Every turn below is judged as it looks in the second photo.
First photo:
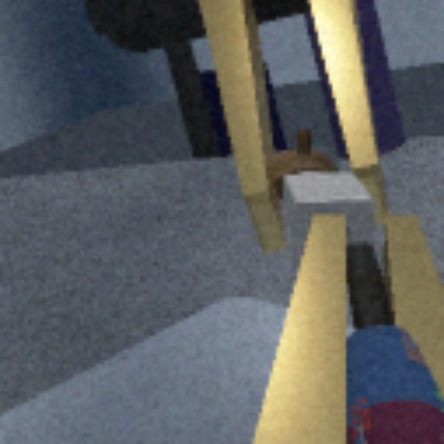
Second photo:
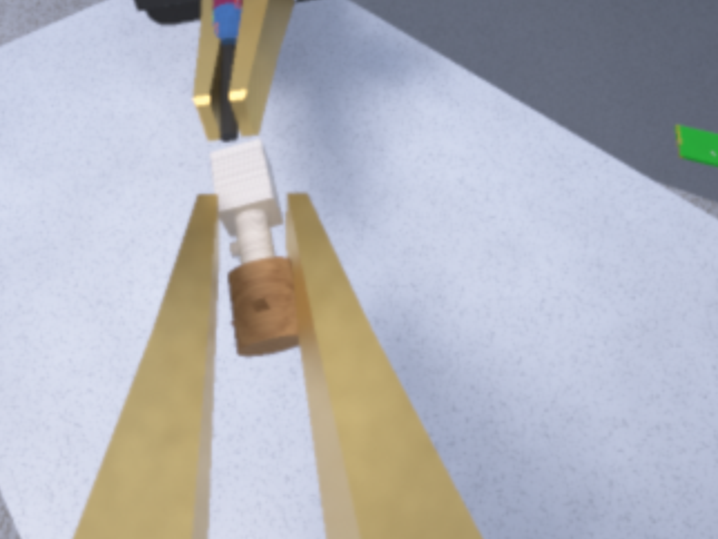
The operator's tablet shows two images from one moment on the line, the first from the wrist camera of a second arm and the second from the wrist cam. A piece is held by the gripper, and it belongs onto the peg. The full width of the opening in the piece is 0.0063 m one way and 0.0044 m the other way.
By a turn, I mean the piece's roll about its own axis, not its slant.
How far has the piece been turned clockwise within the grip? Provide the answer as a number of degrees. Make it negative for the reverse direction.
-15
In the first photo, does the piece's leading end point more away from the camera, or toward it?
Toward
